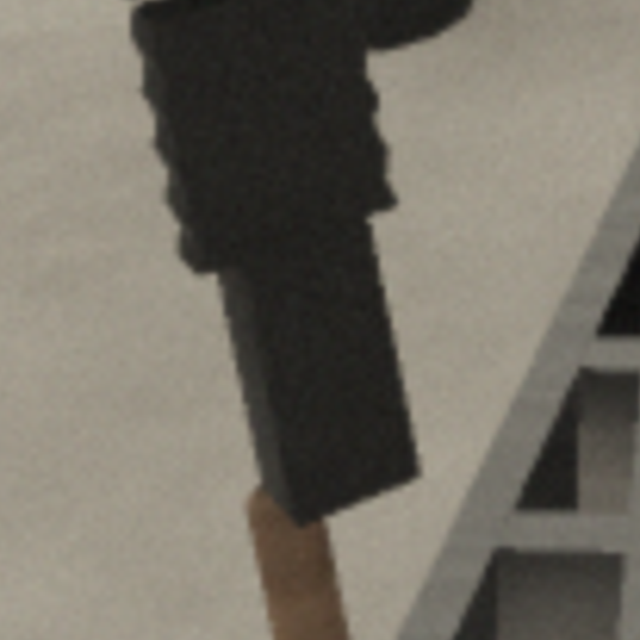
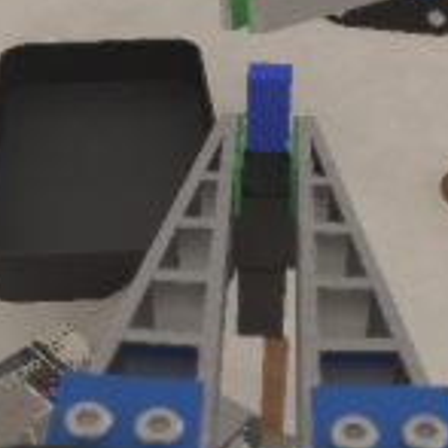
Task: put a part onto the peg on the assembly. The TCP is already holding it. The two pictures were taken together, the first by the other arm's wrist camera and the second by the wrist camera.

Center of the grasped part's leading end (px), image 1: (341, 483)
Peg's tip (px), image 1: (279, 484)
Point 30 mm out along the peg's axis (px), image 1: (198, 85)
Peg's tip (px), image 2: (276, 337)
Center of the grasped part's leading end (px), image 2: (260, 323)
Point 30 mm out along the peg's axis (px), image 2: (282, 228)
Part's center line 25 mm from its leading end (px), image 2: (263, 236)
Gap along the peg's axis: 0.000 m
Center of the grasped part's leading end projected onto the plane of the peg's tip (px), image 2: (260, 324)
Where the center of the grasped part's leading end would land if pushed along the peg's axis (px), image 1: (342, 486)
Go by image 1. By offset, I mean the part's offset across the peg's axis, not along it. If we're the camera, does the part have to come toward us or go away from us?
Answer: away from us
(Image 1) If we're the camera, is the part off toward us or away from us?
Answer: toward us
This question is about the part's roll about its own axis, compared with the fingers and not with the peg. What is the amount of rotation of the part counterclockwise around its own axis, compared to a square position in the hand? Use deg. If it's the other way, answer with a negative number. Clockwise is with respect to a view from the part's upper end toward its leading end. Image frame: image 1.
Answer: 0
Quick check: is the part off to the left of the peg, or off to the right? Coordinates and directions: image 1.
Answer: It's off to the right.
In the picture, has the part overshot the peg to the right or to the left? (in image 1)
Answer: It has overshot to the right.
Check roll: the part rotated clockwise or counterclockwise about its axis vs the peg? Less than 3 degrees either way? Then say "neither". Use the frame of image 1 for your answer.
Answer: Counterclockwise
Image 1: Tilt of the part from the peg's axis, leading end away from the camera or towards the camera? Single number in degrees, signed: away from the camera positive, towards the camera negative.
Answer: -1
